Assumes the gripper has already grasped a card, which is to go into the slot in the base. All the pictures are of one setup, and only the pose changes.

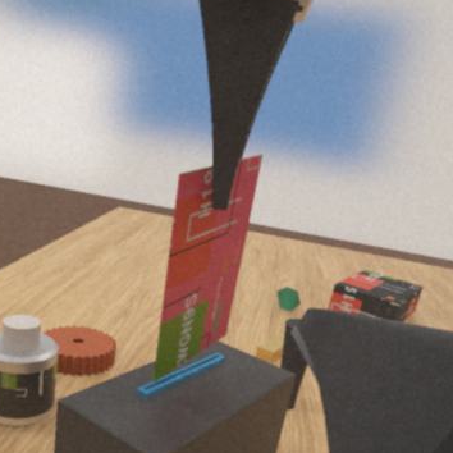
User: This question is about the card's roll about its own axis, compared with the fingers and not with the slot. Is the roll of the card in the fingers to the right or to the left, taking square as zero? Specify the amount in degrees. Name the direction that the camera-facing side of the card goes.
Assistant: 28° left

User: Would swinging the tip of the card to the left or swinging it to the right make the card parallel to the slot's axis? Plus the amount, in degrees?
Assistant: 0°

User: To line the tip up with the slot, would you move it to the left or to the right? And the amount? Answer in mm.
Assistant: 2 mm left

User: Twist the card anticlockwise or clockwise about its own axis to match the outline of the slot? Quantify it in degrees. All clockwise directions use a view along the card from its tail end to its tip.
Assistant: 2° clockwise
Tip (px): (192, 356)
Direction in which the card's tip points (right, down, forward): [-0.14, 0.84, 0.52]
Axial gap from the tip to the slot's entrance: 8 mm

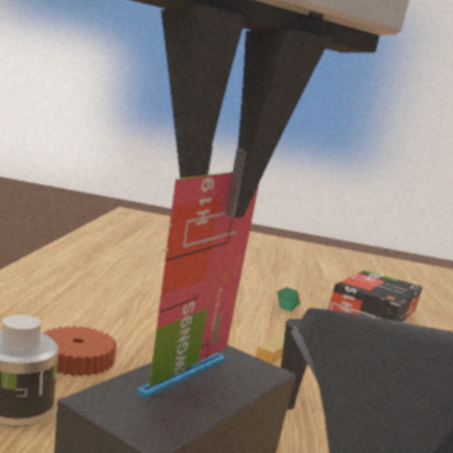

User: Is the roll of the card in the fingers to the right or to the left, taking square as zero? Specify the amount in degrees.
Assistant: 26° right

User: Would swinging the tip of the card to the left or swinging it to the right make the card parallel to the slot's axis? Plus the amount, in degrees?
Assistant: 0°

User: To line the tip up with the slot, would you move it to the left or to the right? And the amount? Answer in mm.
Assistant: 2 mm left

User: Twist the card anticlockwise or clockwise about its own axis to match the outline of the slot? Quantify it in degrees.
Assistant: 1° anticlockwise
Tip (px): (190, 366)
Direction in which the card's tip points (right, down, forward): [-0.15, 0.87, 0.47]
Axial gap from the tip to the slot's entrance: 4 mm

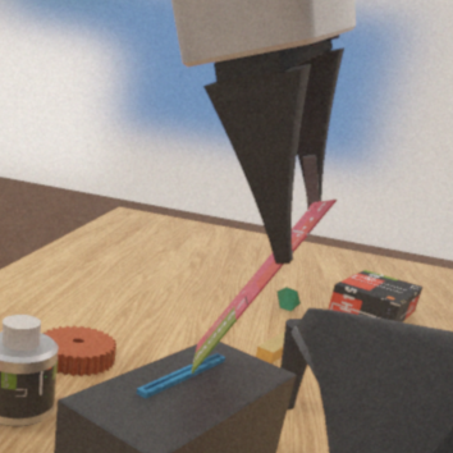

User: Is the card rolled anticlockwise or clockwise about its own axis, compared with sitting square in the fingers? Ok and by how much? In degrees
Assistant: 3° anticlockwise

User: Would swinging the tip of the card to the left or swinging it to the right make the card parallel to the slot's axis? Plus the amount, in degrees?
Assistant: 29° right

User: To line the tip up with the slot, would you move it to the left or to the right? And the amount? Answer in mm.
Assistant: 3 mm left

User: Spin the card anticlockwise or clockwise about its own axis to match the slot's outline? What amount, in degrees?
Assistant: 30° clockwise
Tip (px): (195, 356)
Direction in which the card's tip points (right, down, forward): [-0.62, 0.76, 0.19]
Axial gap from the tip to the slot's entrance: 8 mm

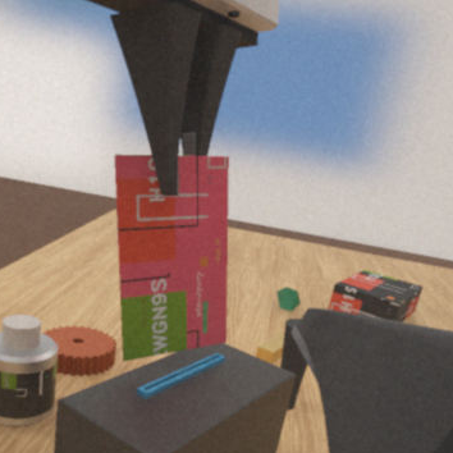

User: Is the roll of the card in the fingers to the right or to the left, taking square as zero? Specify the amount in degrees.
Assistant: 27° left

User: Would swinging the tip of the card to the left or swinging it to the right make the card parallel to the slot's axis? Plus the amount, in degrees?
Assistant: 9° left

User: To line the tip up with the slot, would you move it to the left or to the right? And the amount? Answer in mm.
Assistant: 5 mm right

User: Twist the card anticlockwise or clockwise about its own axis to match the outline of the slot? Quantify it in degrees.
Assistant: 22° anticlockwise
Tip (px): (177, 351)
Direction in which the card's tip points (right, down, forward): [0.00, 0.96, 0.28]
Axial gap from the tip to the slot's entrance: 6 mm

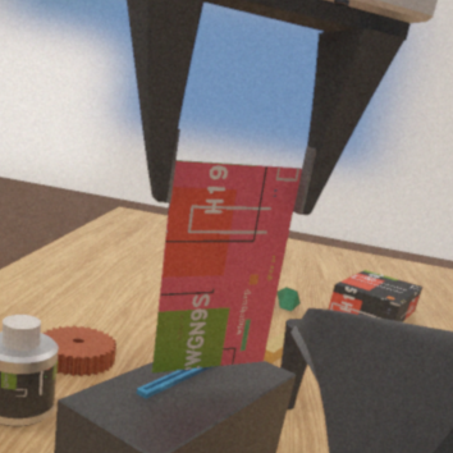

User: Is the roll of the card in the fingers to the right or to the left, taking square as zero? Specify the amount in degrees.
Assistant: 3° right

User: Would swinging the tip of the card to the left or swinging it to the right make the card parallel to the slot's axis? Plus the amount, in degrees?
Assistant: 2° left

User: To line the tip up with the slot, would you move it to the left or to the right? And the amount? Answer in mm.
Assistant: 11 mm left

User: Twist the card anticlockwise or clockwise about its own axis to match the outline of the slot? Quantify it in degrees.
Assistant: 29° anticlockwise
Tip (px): (210, 366)
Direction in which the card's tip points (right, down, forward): [-0.12, 0.90, 0.42]
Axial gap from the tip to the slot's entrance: 8 mm

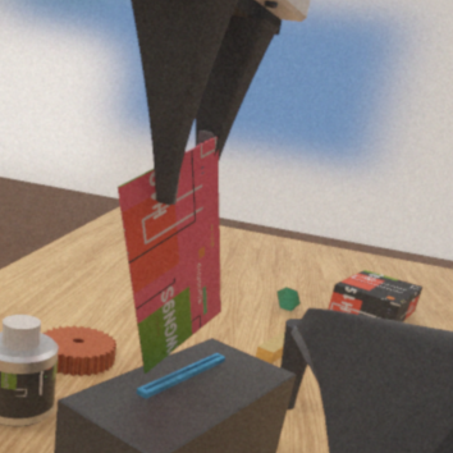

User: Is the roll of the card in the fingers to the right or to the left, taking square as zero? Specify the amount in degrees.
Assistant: 15° left

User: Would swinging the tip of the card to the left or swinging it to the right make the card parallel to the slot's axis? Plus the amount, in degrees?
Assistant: 10° left

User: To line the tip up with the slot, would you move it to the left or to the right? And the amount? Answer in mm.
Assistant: 2 mm right

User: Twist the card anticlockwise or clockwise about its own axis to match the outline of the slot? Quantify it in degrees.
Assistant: 1° anticlockwise
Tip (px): (185, 341)
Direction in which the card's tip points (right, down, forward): [0.04, 0.77, 0.64]
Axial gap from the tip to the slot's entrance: 11 mm
